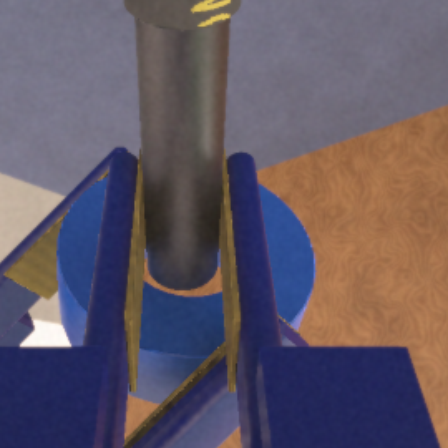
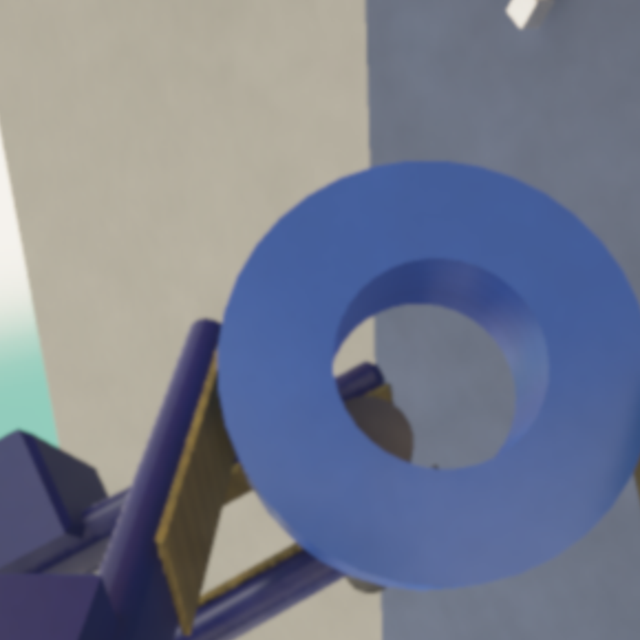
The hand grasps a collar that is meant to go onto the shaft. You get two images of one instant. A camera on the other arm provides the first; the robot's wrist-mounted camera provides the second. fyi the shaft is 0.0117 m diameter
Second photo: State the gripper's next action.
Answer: Swing the collar's tail end 5 deg to the left and 4 deg further from the camera, pivoting on its leading end. Shift the collar 6.4 mm to the left and 5.4 mm nearer to the camera. Then guide it straight on.
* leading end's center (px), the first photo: (187, 244)
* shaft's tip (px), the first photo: (182, 263)
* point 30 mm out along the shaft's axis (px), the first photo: (182, 368)
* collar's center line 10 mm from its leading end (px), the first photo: (182, 280)
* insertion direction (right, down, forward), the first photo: [0.00, -0.76, -0.65]
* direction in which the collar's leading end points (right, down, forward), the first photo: [0.10, -0.73, -0.68]
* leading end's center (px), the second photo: (423, 393)
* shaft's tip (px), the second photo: (366, 441)
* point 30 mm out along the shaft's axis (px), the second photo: (363, 360)
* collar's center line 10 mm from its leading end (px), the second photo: (435, 372)
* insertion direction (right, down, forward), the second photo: [-0.05, 0.32, 0.95]
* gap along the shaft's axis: 4.3 mm
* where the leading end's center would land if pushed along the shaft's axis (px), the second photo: (421, 403)
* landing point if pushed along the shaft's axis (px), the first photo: (188, 227)
